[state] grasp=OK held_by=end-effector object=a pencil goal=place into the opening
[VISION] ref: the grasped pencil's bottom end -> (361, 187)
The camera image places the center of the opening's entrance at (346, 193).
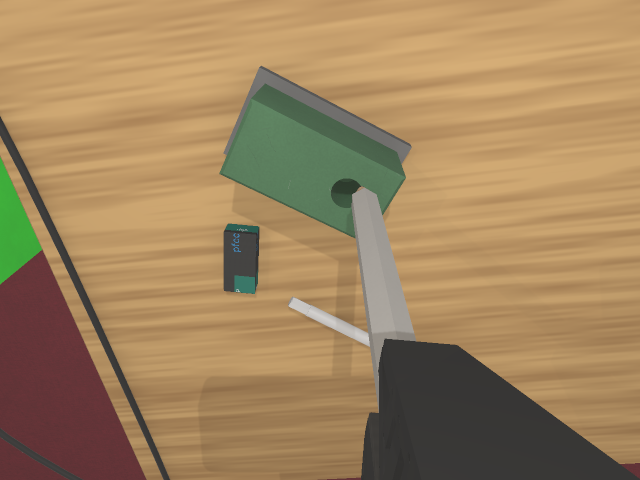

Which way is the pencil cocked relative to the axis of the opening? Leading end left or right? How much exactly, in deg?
Left, 2°

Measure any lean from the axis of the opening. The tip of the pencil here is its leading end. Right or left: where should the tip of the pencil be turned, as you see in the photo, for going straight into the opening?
right

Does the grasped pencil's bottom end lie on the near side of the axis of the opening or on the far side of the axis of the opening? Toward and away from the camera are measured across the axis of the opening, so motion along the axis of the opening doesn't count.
Near side

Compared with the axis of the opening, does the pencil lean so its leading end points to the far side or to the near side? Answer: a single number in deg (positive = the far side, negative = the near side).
0

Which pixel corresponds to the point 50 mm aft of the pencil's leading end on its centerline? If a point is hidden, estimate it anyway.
(374, 253)

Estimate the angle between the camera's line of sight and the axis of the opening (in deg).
21°

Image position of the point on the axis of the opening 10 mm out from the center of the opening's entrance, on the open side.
(346, 203)

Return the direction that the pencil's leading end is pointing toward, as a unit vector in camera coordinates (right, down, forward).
[0.01, -0.45, 0.89]

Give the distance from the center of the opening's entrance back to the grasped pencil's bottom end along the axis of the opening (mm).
4 mm

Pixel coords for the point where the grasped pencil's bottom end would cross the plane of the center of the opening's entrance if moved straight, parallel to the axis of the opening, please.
(360, 183)
